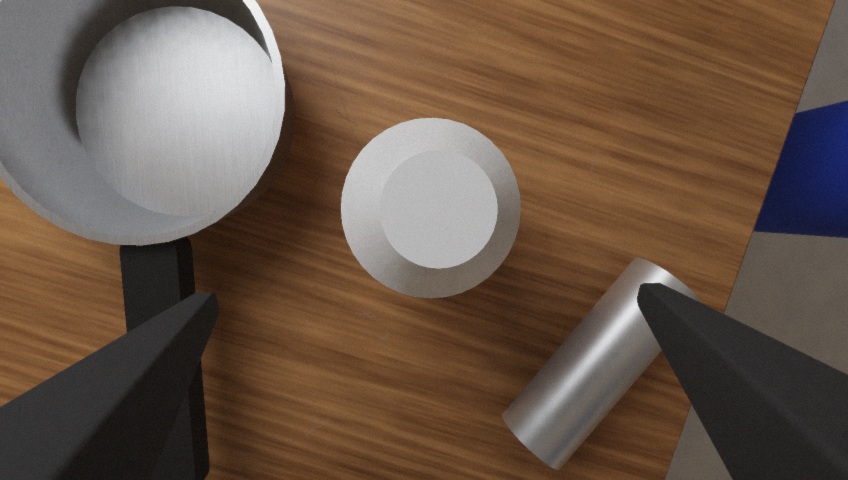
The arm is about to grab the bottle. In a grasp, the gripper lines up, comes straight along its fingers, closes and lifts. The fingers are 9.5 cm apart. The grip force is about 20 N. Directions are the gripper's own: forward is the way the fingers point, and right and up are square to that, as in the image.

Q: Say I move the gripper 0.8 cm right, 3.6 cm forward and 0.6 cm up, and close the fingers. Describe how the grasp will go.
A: It's held firmly, and lifts cleanly.

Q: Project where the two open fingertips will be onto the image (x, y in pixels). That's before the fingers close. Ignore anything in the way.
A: (283, 208) and (616, 203)

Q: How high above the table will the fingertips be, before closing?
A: 9.9 cm
